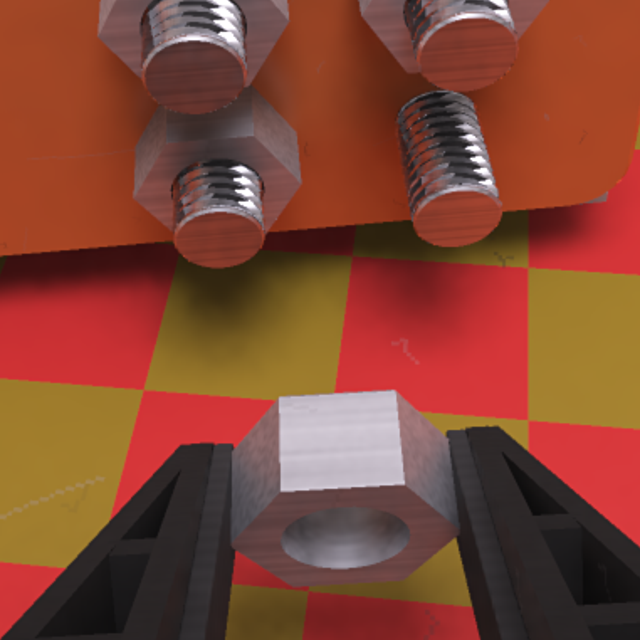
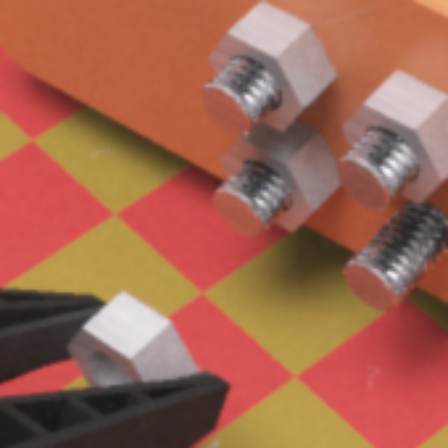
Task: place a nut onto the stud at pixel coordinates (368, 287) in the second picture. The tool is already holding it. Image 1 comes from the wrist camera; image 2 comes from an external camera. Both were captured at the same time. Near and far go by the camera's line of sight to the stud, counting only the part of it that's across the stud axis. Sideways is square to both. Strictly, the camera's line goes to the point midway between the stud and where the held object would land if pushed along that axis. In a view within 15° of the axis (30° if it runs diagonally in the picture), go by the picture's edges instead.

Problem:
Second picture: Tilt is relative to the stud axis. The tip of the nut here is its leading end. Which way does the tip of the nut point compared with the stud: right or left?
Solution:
Right
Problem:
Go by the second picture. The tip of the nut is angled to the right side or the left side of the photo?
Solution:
It is angled to the right side.
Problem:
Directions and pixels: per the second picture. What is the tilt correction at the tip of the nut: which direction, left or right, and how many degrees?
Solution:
Left, 2°
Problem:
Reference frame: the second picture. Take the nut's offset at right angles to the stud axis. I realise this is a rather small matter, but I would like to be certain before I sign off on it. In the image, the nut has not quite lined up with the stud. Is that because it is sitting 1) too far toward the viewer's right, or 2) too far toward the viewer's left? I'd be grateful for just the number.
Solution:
2
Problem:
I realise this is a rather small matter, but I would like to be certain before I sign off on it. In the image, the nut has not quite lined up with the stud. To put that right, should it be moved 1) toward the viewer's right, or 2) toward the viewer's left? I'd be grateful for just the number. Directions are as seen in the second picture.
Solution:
1
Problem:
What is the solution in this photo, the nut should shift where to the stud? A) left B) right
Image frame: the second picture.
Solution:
B
